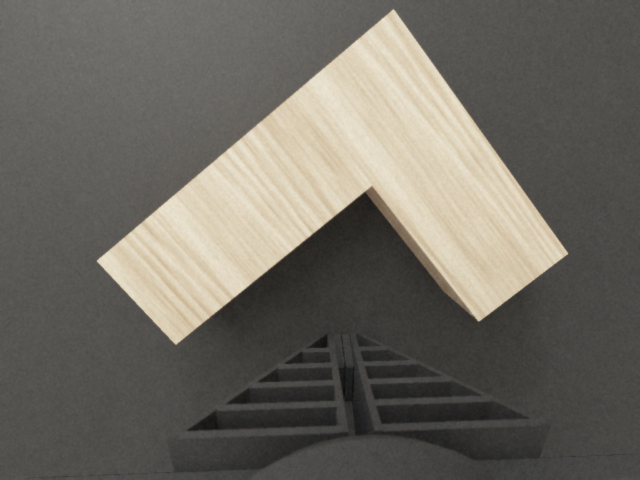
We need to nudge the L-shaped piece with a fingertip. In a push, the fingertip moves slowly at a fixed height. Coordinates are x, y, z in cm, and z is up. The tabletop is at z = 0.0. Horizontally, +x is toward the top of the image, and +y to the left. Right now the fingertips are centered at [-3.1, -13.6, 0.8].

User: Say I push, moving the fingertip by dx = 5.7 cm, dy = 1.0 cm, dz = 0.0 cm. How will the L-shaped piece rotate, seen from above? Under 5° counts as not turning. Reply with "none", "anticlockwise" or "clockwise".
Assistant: clockwise

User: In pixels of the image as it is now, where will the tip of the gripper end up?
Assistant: [306, 166]

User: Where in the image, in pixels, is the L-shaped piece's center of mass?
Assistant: [339, 194]
